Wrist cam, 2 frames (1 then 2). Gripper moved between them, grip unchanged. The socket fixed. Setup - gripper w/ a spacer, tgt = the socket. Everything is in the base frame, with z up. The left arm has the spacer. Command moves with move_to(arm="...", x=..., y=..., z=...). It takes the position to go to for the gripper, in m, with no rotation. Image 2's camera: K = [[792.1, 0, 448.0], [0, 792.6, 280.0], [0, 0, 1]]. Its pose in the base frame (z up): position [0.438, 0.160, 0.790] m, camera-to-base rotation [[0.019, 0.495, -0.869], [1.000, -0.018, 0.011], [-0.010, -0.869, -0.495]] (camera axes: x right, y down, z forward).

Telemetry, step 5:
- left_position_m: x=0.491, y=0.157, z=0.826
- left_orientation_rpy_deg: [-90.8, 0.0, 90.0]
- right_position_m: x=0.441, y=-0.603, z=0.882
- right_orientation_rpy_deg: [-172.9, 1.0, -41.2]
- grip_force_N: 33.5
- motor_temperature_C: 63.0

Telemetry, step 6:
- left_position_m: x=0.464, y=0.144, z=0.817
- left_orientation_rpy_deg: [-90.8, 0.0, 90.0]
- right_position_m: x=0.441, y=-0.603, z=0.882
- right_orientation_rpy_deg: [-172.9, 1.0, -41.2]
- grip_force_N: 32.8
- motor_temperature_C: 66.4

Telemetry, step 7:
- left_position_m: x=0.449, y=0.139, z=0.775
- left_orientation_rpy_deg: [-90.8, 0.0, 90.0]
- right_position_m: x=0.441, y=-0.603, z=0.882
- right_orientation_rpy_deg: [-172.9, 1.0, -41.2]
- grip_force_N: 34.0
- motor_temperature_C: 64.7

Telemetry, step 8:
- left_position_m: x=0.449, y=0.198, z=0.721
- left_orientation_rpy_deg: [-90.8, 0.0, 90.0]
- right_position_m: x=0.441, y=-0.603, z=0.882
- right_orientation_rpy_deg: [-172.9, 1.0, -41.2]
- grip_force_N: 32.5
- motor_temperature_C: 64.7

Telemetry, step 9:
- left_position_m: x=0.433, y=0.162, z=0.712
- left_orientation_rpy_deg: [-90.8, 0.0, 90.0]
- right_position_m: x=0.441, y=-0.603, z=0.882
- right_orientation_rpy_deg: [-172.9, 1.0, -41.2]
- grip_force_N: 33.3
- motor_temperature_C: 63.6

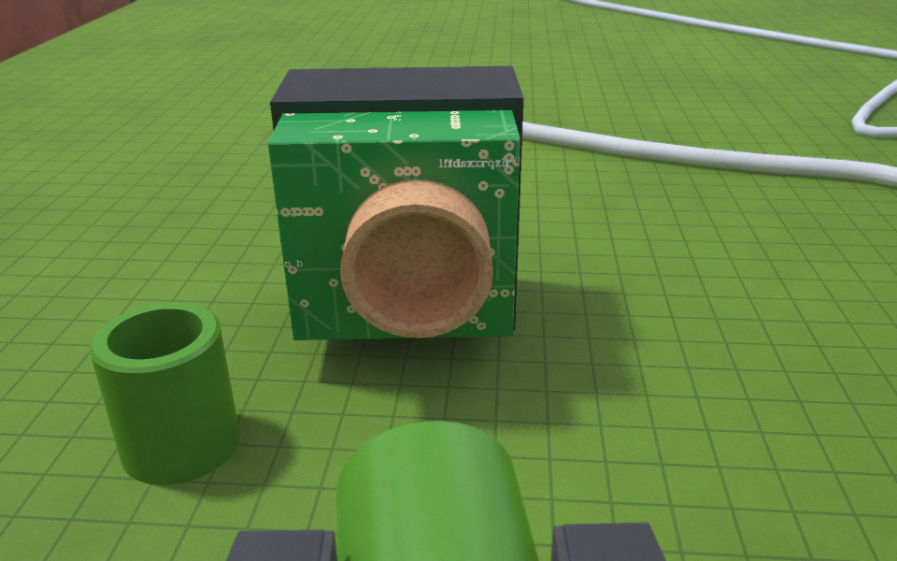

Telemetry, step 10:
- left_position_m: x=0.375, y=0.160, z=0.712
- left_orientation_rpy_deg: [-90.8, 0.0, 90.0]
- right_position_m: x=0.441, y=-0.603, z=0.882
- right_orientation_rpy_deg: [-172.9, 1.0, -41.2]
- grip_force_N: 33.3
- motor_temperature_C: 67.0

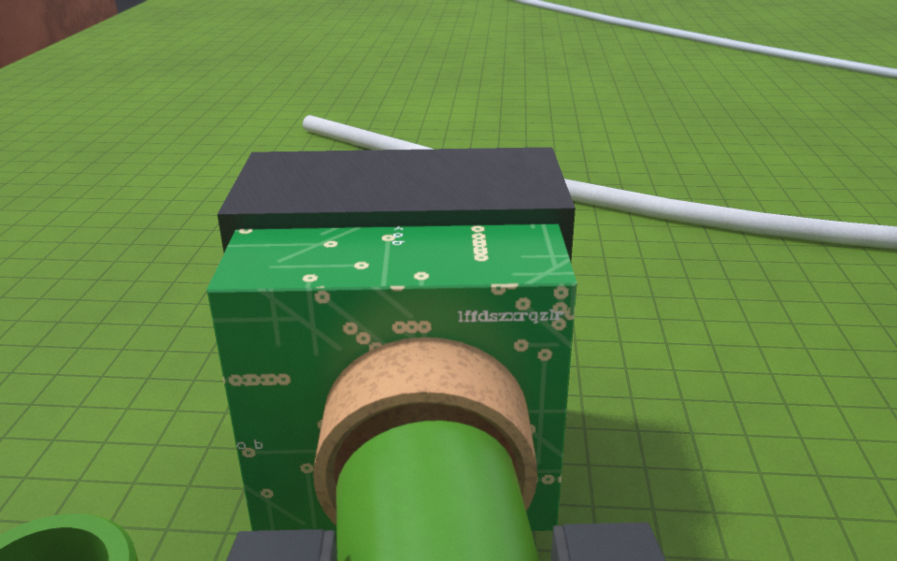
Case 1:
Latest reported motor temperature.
67.0 C
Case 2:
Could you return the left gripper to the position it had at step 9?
move_to(arm="left", x=0.433, y=0.162, z=0.712)
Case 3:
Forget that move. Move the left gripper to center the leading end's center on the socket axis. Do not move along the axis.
move_to(arm="left", x=0.375, y=0.160, z=0.712)
